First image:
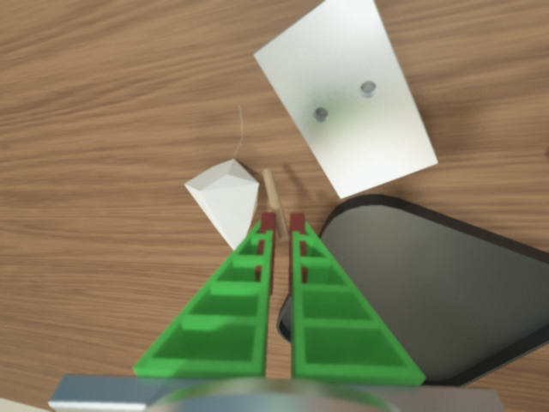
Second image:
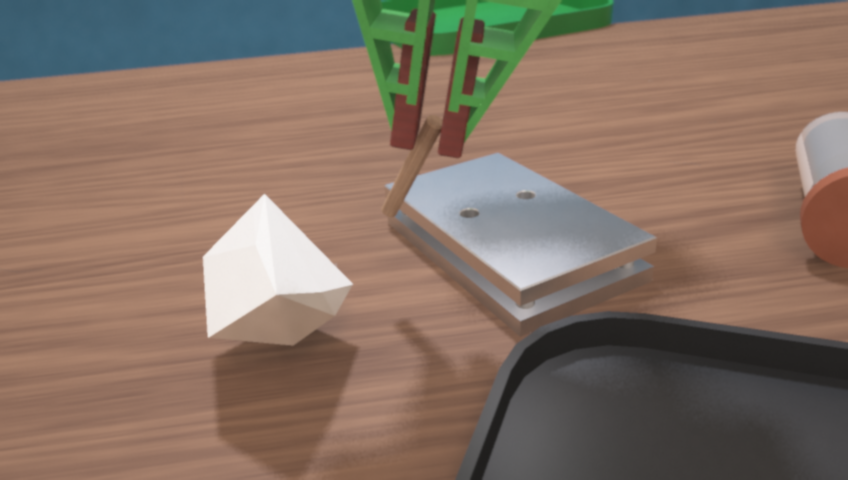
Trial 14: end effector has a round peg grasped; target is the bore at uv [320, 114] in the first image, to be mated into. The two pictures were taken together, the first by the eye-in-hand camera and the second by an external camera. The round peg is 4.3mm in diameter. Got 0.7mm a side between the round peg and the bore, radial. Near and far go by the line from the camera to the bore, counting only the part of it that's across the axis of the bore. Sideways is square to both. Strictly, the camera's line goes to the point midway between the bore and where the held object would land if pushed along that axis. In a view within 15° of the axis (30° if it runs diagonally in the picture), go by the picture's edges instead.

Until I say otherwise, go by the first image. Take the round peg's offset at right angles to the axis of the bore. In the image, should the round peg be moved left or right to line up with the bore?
Right
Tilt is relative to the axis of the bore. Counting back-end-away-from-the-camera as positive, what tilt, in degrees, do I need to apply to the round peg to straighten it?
-11 degrees
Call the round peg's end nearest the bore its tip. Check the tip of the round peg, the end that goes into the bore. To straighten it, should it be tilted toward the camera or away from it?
Away from it
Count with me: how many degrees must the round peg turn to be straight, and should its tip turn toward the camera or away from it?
11 degrees, away from the camera.
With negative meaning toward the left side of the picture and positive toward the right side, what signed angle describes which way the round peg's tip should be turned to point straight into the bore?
+32°
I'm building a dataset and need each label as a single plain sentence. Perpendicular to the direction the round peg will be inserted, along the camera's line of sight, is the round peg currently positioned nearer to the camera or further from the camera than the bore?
It is positioned further from the camera.
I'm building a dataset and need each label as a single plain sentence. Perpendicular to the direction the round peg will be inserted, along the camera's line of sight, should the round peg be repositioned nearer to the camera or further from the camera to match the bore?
It should be repositioned nearer to the camera.
